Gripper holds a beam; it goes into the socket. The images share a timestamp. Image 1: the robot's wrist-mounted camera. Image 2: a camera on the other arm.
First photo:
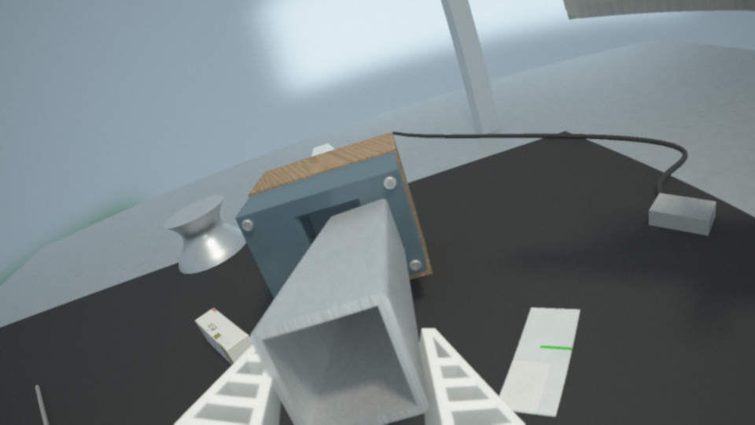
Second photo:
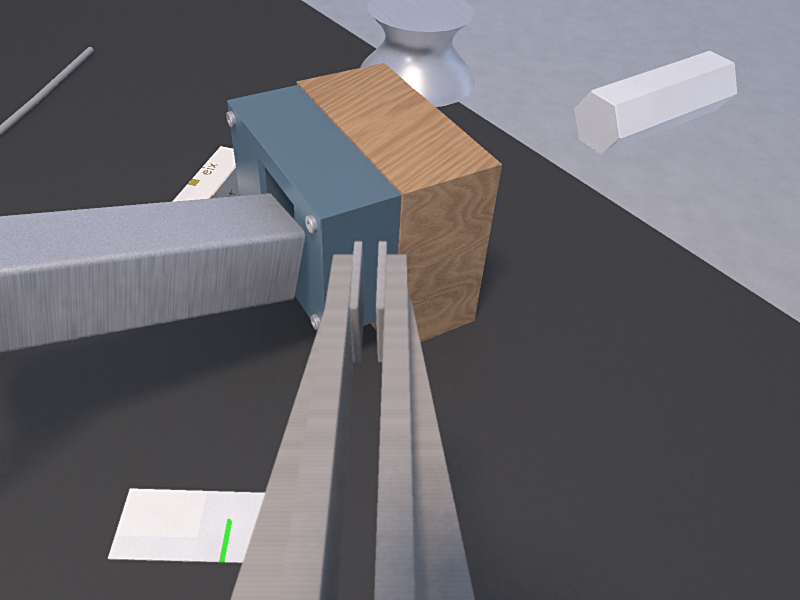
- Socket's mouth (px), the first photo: (337, 237)
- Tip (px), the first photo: (367, 236)
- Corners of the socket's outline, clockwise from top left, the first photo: (298, 219), (356, 203), (374, 255), (319, 269)
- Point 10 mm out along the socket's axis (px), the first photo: (335, 247)
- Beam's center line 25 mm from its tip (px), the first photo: (364, 249)
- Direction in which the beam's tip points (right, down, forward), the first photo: [0.02, -0.17, 0.98]
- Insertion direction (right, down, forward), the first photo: [-0.01, -0.40, 0.92]
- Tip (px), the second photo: (280, 246)
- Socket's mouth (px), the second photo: (277, 216)
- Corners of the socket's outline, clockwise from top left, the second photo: (259, 163), (291, 206), (296, 269), (265, 225)
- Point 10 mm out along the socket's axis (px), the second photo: (253, 223)
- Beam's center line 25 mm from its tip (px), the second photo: (216, 254)
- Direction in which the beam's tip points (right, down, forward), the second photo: [0.80, -0.16, 0.57]
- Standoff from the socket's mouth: 6 mm
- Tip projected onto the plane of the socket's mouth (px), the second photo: (294, 242)
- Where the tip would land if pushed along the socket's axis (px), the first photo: (367, 231)
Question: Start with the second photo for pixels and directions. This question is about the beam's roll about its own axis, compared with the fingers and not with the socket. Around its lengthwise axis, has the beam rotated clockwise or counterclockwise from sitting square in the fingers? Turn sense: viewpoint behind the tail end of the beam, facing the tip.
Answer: Counterclockwise
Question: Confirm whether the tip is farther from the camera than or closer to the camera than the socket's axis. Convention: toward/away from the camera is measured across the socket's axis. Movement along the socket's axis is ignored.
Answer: Closer
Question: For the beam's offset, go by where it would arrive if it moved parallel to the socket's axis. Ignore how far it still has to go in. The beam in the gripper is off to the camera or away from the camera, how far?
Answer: To the camera, 12 mm.
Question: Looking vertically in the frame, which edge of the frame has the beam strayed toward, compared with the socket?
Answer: The bottom edge
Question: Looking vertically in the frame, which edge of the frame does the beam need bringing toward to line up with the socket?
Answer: The top edge
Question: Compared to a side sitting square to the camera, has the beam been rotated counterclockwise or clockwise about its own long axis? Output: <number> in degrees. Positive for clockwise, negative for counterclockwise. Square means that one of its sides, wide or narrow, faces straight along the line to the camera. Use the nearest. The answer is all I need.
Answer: +35.5
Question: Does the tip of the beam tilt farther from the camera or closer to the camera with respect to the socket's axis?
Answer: Farther
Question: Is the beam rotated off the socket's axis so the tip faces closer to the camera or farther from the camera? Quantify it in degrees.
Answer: 10.7 deg farther
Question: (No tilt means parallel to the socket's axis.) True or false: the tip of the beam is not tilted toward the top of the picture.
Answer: True
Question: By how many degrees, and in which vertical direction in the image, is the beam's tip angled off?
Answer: 8.9° down
